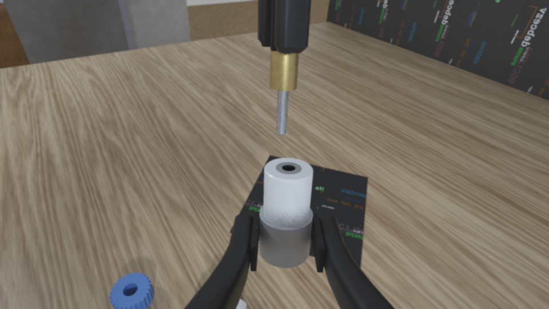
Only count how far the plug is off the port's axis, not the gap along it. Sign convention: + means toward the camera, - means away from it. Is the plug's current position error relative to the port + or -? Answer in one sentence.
The error is -.
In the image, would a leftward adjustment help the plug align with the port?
No
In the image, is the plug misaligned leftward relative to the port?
Yes
